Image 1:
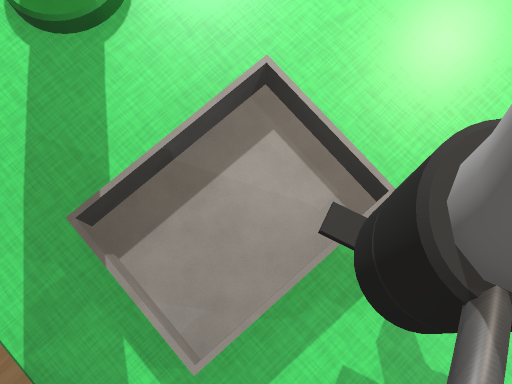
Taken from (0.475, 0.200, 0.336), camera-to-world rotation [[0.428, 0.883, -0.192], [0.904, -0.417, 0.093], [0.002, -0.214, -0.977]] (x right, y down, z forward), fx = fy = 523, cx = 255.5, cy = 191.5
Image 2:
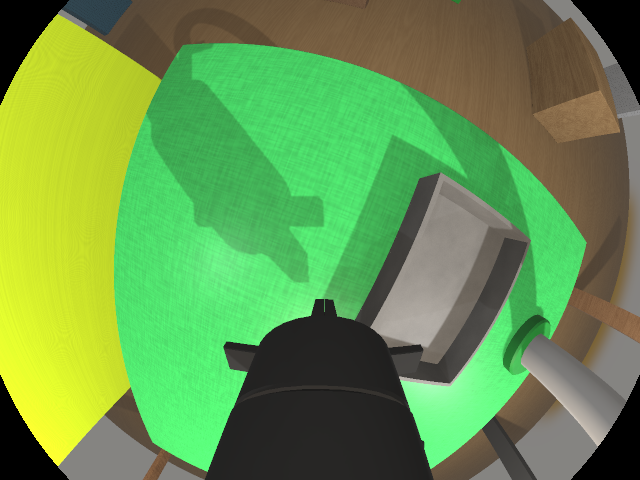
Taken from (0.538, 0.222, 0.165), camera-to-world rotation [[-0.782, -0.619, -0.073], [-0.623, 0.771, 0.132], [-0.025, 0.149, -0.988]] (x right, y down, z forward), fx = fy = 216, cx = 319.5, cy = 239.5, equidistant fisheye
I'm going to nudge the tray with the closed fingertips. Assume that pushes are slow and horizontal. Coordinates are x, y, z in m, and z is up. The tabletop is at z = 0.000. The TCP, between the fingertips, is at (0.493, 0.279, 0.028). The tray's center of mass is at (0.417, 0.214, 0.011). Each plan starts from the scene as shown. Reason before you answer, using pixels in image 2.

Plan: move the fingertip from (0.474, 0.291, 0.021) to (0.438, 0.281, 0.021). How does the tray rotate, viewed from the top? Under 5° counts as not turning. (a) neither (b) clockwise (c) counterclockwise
Center of mass: (442, 293)
Path: (333, 331) to (375, 344)
Looking along the push, its line passes 0.059 m right of the center of mass.
Pushing on the right turns it counterclockwise.
Answer: c

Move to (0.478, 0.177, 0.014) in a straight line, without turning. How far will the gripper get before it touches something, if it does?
Path of the gripper's tip: (324, 312) to (425, 213)
Height above the table: 0.028 m to 0.014 m
After 0.049 m, a finger hits the tray at (391, 288).
Answer: About 0.049 m

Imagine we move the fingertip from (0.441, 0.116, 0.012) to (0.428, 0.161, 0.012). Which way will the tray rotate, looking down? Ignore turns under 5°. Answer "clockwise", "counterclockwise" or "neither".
Center of mass: (442, 293)
Path: (487, 188) to (471, 237)
Looking along the push, its line passes 0.003 m left of the center of mass.
That leaves almost no lever to turn it.
Answer: neither
